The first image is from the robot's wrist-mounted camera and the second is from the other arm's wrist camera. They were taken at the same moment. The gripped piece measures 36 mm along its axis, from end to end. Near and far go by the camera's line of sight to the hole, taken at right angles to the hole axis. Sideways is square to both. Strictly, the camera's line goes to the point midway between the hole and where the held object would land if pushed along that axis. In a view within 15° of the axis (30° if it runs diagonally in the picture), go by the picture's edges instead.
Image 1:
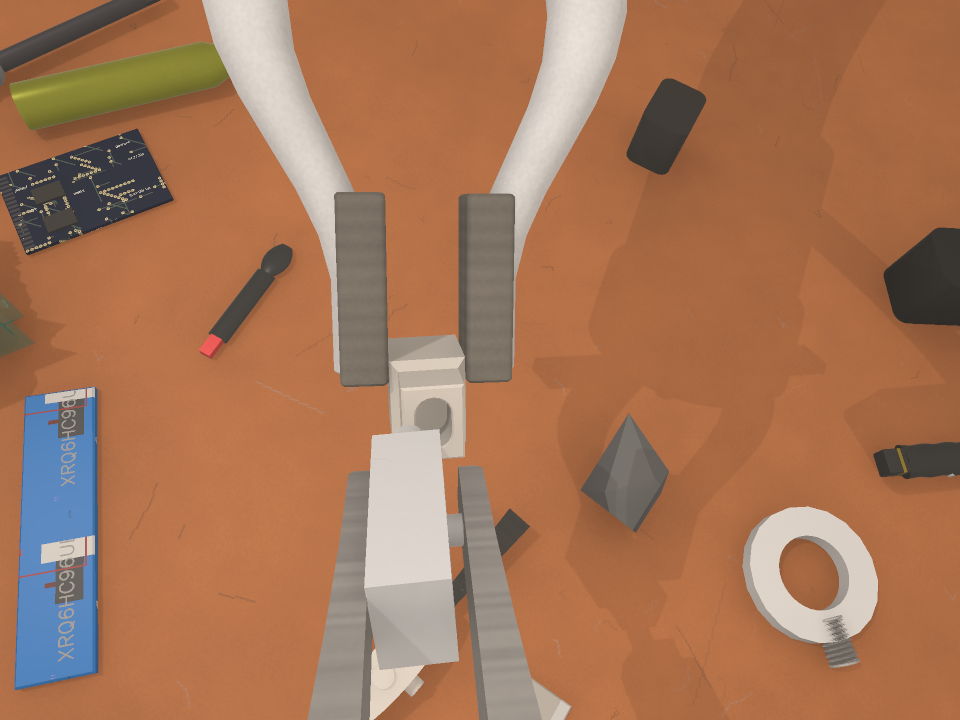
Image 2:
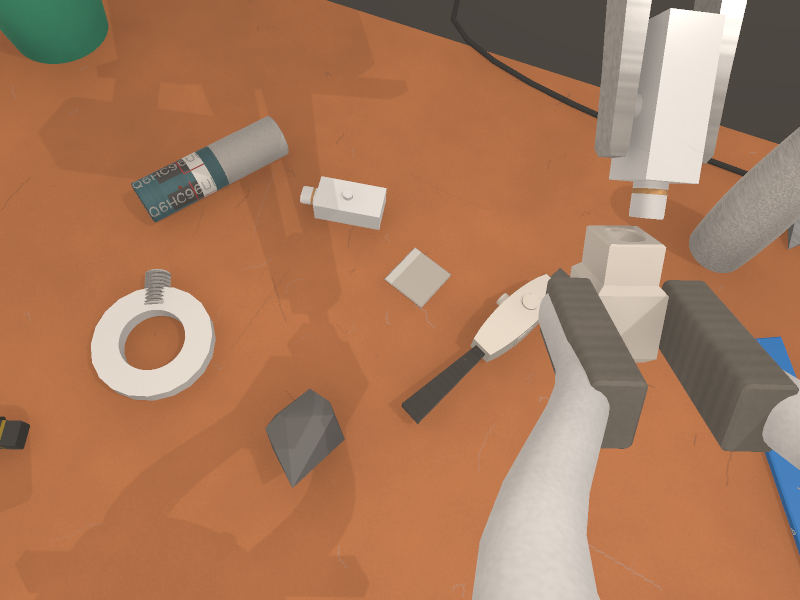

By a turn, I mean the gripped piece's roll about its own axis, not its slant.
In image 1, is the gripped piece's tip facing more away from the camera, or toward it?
away

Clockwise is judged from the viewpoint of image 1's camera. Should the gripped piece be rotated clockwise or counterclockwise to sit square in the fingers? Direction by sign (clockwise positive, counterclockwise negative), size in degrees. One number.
+4
